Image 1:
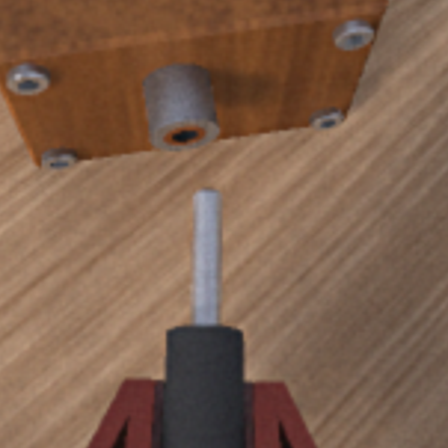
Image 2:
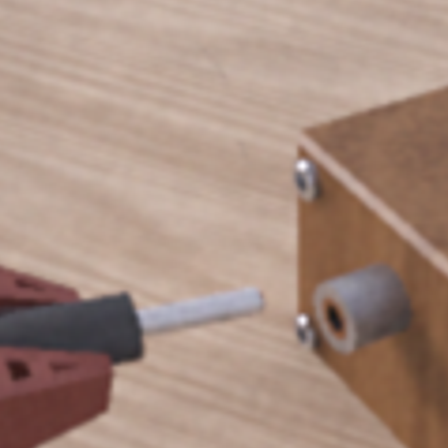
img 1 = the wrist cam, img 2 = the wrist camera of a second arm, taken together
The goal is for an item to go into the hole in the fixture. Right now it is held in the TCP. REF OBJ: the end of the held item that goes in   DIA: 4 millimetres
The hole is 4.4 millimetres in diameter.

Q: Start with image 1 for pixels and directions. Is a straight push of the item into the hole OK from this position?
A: No. Swing the item's back end 10.3° right and 2.1° away from the camera, pivoting on its tip. Shift the item 2.1 mm left and 9.6 mm away from the camera. Then guide it straight in.
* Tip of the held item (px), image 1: (208, 192)
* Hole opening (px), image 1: (184, 135)
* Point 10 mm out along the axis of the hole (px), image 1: (194, 196)
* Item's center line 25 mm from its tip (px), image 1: (203, 398)
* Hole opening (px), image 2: (334, 318)
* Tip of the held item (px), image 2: (261, 299)
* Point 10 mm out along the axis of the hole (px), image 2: (276, 340)
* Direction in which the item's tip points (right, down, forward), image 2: [0.90, -0.23, 0.36]
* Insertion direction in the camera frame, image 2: [0.81, -0.36, 0.46]
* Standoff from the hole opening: 13.1 mm
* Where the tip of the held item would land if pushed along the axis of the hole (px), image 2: (341, 271)
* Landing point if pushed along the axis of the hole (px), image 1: (194, 106)
